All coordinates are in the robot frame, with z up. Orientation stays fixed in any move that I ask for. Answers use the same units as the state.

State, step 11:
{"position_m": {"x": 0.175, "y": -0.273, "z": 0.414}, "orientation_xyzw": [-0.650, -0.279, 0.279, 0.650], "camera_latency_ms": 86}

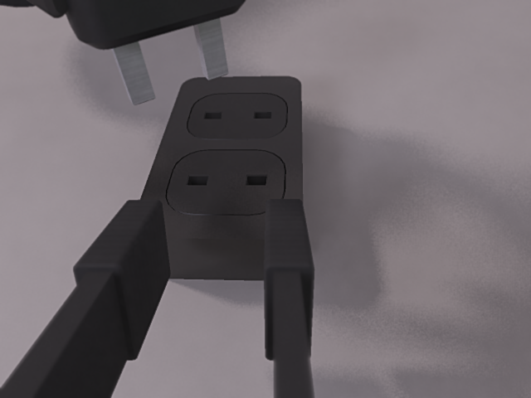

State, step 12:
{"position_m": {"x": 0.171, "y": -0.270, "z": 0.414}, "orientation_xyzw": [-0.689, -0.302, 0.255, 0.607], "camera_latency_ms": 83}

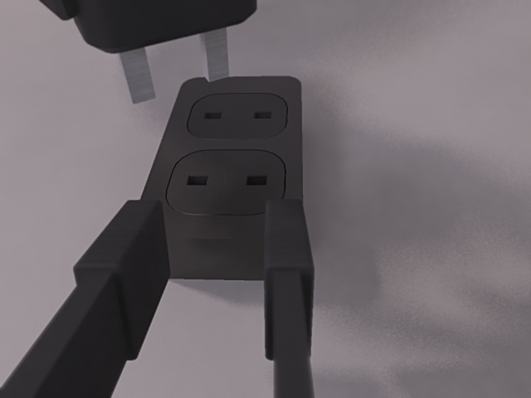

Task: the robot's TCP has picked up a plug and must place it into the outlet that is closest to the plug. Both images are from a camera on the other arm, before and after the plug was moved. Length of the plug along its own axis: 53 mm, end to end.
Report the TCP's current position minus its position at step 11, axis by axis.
{"x": -0.004, "y": 0.003, "z": 0.000}

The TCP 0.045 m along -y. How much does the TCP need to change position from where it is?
{"x": 0.000, "y": -0.045, "z": 0.000}
